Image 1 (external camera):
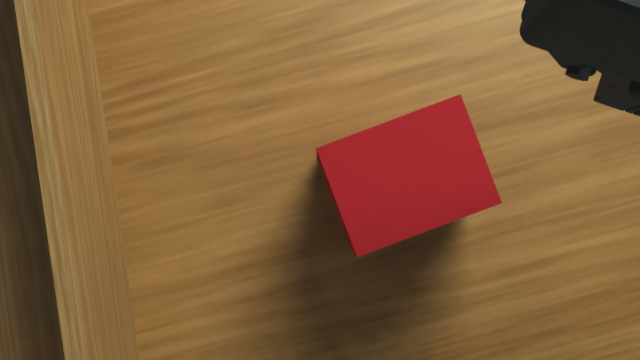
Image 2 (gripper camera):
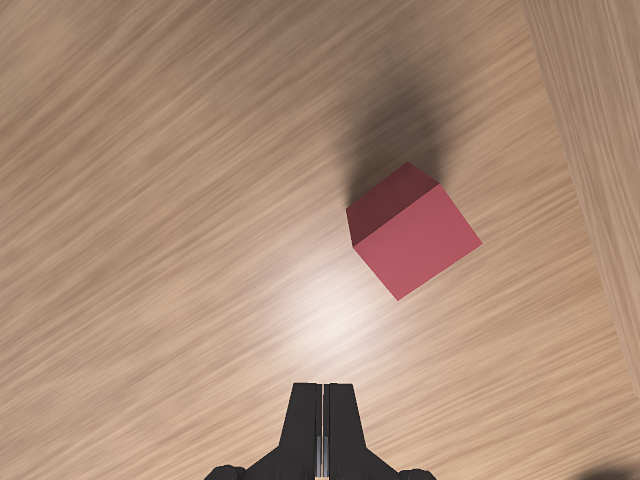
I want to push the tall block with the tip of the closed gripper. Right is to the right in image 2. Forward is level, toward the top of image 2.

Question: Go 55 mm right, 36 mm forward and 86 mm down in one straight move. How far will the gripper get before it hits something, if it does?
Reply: About 68 mm
